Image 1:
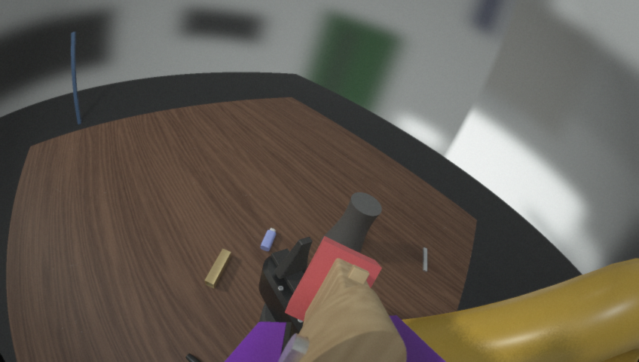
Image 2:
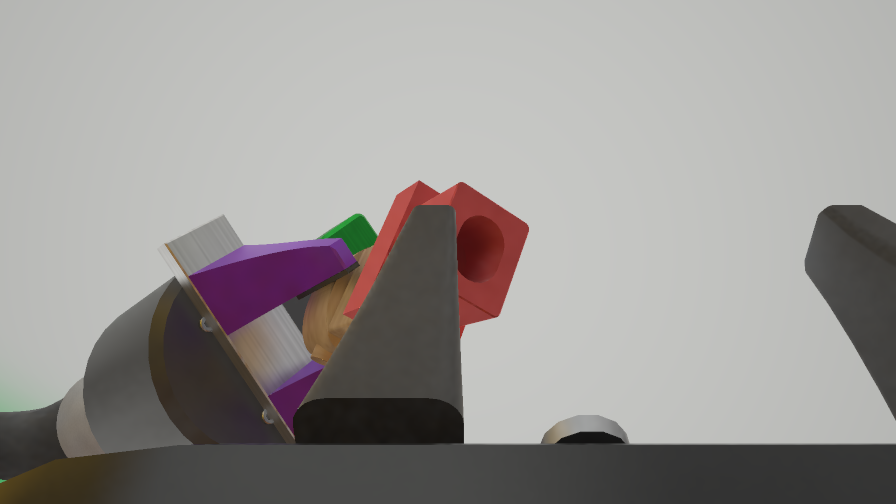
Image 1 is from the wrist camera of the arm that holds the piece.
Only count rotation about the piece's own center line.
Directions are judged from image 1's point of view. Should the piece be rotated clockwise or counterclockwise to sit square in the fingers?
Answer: counterclockwise

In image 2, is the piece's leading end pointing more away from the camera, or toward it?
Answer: toward

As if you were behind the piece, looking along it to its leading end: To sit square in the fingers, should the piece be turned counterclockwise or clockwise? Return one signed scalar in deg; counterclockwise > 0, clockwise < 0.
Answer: 30

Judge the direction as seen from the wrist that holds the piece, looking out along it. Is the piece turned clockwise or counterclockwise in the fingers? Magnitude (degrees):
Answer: 30° clockwise
